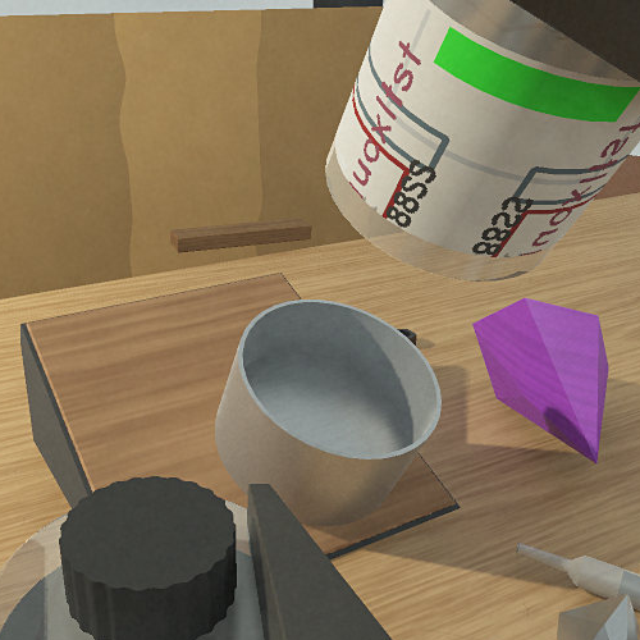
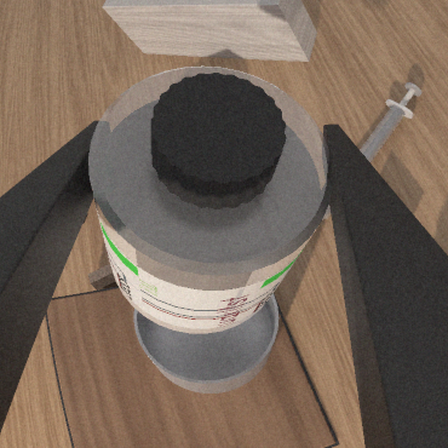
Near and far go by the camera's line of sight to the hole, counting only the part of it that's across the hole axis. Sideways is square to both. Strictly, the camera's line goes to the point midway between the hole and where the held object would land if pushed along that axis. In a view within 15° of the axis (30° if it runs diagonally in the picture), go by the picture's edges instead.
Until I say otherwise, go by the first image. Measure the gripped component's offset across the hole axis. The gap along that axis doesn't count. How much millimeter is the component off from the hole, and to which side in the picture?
2.7 mm to the right
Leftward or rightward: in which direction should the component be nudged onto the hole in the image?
Leftward
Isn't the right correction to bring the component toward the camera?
Yes
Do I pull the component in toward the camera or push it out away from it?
Pull it in toward the camera, 2.5 mm.
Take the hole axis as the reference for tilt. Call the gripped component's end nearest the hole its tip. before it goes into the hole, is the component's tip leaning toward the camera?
no
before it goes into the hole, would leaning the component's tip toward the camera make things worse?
no
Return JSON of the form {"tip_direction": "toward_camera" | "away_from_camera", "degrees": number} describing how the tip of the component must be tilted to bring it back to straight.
{"tip_direction": "toward_camera", "degrees": 7}
